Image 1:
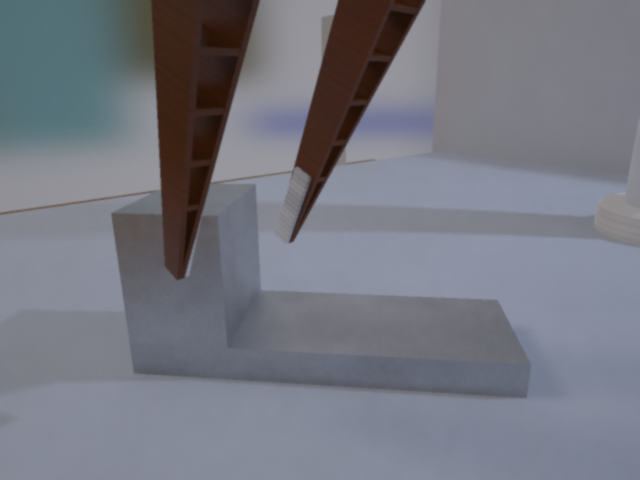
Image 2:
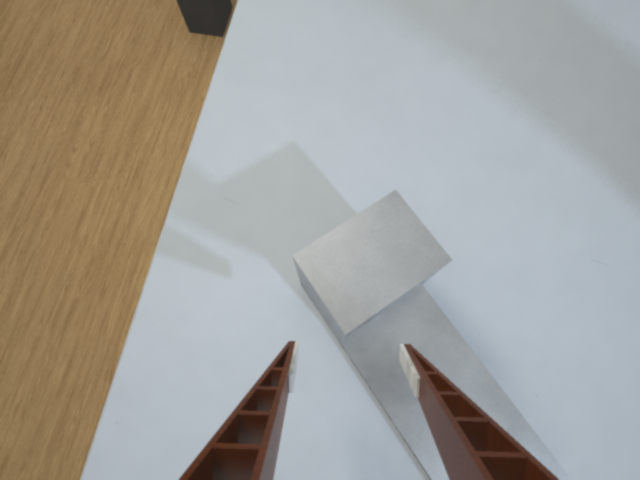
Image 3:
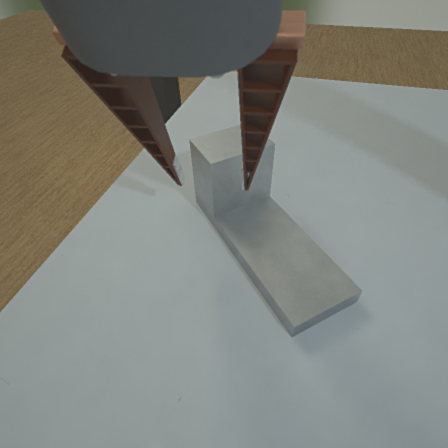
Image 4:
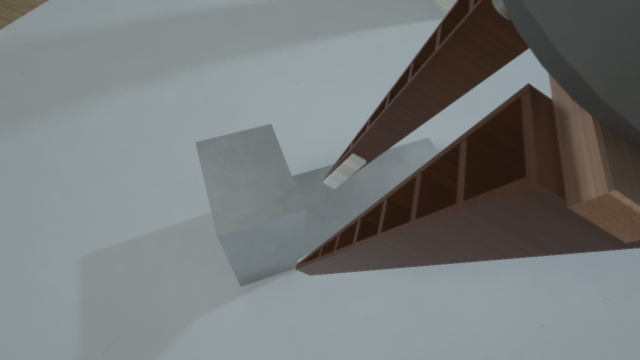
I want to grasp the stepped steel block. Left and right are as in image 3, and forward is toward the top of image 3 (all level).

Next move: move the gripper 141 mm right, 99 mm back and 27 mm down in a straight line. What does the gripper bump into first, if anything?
Nothing
